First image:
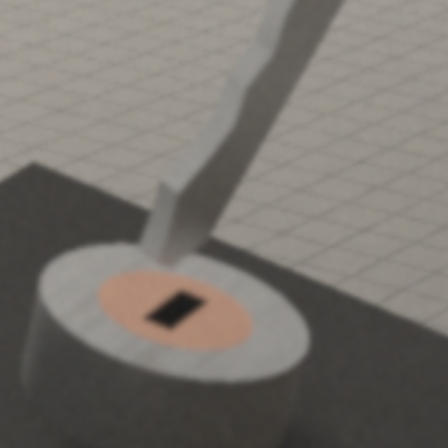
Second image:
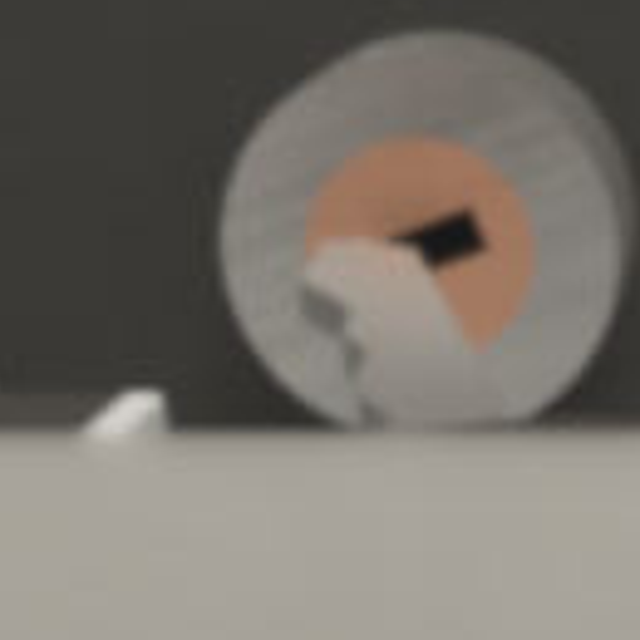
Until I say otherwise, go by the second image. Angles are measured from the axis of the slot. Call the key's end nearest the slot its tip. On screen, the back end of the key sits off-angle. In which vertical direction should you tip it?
Up

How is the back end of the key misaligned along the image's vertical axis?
Tilted down

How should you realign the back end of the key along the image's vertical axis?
Tilt it up

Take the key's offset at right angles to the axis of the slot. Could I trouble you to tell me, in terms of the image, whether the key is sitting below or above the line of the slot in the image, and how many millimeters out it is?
Above, 0.6 mm

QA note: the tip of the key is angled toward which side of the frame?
Left

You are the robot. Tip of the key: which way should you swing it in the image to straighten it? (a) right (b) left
a

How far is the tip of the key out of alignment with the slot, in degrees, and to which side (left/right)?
19 degrees, left

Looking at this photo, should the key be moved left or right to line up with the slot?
It should be moved right.

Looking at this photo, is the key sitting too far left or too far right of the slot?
It's sitting too far left.

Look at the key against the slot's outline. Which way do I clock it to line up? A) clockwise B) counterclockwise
B

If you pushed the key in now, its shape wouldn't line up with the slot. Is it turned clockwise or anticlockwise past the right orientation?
It's turned clockwise past it.
